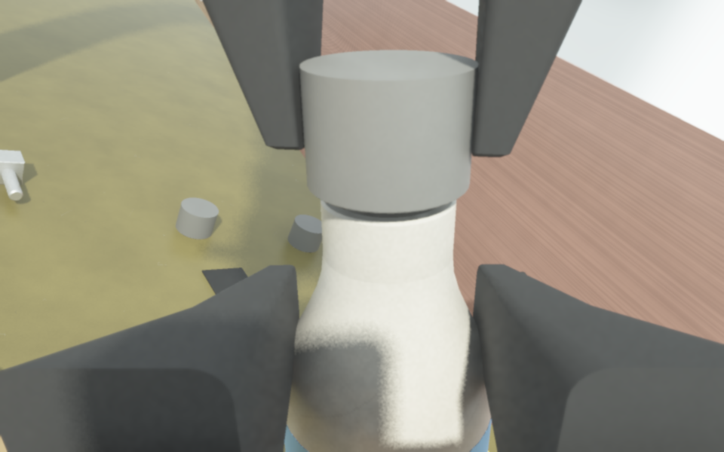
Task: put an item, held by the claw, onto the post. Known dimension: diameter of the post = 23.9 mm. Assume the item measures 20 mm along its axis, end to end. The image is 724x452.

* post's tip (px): (388, 194)
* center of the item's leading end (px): (387, 180)
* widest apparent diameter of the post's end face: 130 px
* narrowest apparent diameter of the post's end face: 50 px
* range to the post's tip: 9.8 cm
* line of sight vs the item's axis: 69°
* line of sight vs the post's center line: 68°
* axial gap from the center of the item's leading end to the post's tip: 3.2 mm
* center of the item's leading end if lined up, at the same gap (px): (388, 177)
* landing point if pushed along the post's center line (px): (387, 197)

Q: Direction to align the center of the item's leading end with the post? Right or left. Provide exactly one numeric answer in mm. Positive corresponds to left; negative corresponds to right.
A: -0.1

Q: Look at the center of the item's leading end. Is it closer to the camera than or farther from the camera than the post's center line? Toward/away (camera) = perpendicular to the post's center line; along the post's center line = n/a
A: closer
